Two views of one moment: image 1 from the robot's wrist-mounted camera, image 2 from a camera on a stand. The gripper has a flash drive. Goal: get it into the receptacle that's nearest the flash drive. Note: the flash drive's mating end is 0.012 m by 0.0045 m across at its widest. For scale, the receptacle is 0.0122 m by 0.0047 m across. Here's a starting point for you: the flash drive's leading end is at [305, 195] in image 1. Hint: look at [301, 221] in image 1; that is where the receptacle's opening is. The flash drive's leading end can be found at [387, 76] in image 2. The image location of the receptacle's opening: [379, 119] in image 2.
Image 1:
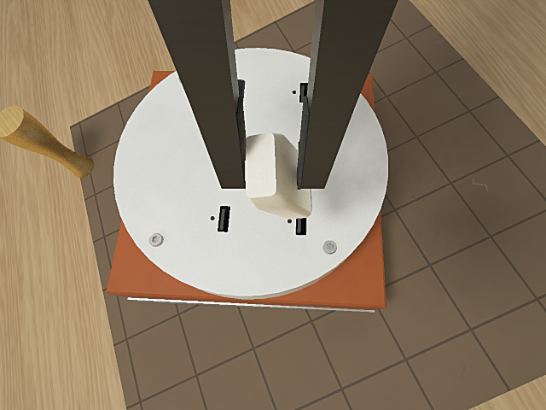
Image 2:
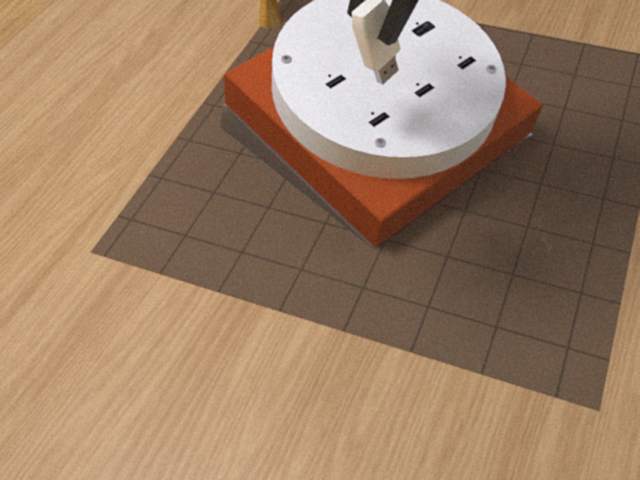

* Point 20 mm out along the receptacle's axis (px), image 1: [303, 206]
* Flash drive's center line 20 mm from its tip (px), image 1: [288, 184]
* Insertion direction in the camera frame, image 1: [0.03, 0.34, 0.94]
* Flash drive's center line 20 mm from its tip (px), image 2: [379, 45]
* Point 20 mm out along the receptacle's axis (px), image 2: [384, 93]
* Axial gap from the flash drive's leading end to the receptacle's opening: 3.2 cm
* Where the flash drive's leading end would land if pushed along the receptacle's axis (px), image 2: [379, 119]
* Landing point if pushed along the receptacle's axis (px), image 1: [301, 221]
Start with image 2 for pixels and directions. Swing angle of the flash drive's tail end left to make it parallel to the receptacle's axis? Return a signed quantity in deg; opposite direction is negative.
-21
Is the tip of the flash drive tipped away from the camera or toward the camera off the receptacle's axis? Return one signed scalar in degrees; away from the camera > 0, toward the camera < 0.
-1
